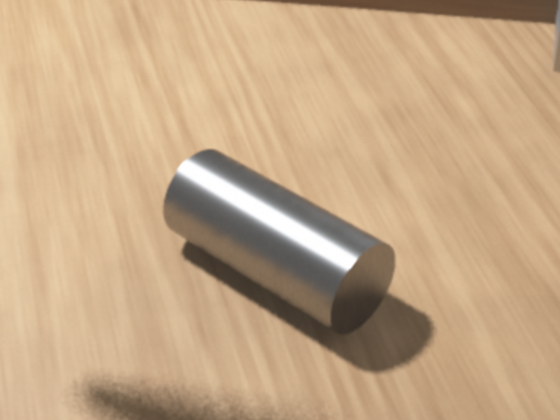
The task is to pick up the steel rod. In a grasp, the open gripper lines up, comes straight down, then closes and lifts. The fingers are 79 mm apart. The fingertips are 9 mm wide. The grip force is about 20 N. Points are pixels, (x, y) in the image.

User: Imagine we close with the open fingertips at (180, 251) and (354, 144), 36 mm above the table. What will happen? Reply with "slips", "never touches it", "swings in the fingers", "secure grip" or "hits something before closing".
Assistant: never touches it
